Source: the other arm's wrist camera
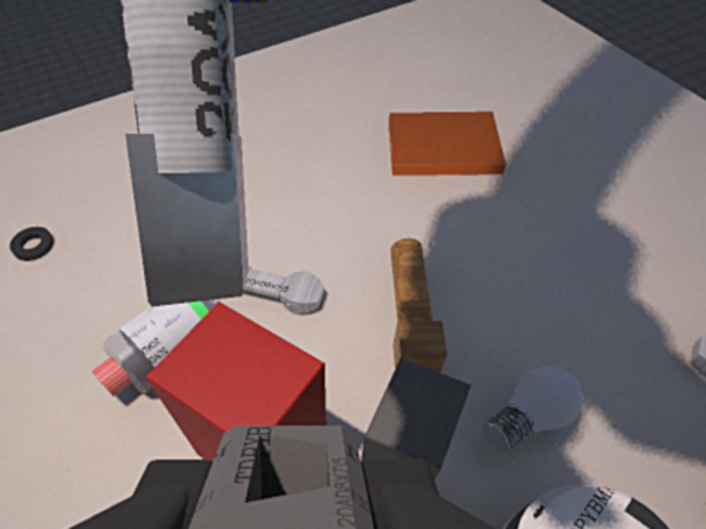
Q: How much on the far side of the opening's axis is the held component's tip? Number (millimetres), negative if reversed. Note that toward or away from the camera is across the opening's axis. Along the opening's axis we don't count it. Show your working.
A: Tip at (206, 285), opening at (290, 463)
Gap along the axis ≈ 20.8 mm
Pushed straight in, it lands at (217, 462)
Its miss has a component of 5.9 px away from the camera
Scale that way ≈ 4.3 px/mm
Offset = 5.9 / 4.3 = 1.4 mm
=> 1.4

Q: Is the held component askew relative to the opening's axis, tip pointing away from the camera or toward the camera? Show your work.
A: Tip at (206, 285)
20 mm back along its center line: (187, 69)
If it were straight, that would be at (193, 73)
The difference has a component of 5.2 px toward the camera
At about 2.88 px/mm, that's 5.2 / 2.88 = 1.8 mm
Its back end leans asin(1.8 / 20) = 5° that way, so its tip points away from the camera
=> away

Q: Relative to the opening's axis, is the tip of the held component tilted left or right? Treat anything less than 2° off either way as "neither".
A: neither

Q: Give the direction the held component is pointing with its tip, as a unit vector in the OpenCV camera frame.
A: [0.01, 0.93, 0.37]
